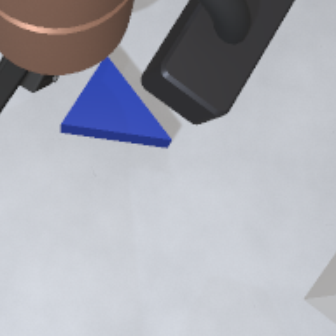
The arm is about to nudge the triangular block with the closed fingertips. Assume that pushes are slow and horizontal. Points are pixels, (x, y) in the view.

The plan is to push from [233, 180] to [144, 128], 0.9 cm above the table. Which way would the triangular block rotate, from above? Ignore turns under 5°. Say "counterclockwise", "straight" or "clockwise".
straight

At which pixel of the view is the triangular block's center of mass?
[111, 110]

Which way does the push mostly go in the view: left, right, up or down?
left
